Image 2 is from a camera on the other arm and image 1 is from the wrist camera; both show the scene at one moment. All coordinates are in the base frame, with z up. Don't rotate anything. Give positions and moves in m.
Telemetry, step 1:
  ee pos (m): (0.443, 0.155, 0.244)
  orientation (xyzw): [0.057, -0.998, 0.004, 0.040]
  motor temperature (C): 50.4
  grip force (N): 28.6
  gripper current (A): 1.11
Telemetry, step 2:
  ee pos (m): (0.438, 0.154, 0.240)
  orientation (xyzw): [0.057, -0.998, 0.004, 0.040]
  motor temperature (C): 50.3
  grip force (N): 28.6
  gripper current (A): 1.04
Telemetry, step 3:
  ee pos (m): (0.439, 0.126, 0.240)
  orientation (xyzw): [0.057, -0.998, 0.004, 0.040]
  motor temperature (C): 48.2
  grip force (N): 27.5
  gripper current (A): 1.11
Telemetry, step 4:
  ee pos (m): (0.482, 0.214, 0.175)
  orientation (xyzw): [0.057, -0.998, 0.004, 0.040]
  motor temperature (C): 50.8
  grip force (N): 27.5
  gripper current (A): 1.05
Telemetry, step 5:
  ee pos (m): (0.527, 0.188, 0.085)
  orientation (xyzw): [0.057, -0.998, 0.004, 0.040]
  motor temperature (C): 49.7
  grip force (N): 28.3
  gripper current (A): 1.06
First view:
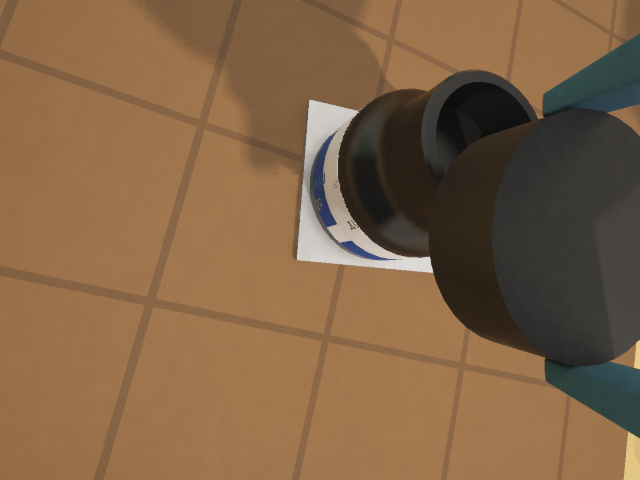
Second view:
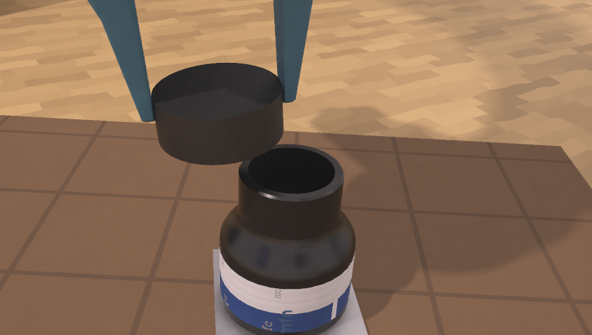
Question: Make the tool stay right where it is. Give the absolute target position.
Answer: (0.527, 0.188, 0.085)
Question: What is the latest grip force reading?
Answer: 28.3 N
